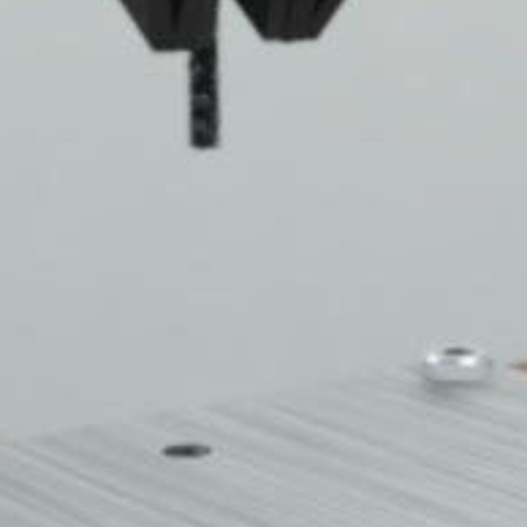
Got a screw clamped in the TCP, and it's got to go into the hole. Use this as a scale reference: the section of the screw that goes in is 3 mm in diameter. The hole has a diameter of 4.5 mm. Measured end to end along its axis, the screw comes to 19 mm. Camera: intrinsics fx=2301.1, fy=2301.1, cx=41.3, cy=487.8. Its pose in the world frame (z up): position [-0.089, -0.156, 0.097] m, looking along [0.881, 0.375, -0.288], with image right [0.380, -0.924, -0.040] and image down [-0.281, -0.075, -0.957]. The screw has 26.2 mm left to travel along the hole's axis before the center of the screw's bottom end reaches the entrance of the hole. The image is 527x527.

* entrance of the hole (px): (186,451)
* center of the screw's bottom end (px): (204,147)
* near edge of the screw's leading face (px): (204,150)
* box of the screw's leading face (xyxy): [187, 145, 222, 150]
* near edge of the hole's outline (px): (186,458)
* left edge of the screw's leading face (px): (187,148)
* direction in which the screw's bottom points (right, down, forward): [0.04, 0.96, 0.29]
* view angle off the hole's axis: 74.1 degrees
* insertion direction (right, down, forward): [0.04, 0.96, 0.29]
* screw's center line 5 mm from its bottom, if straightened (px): (203,88)
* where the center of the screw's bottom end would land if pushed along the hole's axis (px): (210,445)
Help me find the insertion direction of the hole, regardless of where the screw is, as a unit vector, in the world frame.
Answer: [0.00, 0.00, -1.00]
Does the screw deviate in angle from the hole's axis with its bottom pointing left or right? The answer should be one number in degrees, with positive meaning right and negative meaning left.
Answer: 0.0
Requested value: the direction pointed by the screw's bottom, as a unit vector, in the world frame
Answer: [0.00, 0.00, -1.00]
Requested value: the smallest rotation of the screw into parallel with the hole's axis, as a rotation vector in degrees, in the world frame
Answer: [0, 0, 0]
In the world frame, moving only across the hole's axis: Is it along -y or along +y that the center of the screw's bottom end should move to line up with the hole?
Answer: +y
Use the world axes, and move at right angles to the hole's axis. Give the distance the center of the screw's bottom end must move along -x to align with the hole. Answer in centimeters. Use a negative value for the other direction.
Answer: 0.23
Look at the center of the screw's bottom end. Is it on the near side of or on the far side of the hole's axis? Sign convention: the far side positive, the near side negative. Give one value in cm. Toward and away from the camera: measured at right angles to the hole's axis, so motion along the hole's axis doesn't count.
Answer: 0.17
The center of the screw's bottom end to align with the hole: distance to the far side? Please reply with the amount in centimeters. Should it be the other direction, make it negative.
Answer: -0.17
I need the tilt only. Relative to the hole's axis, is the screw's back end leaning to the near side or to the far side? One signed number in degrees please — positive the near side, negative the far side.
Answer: 0.0
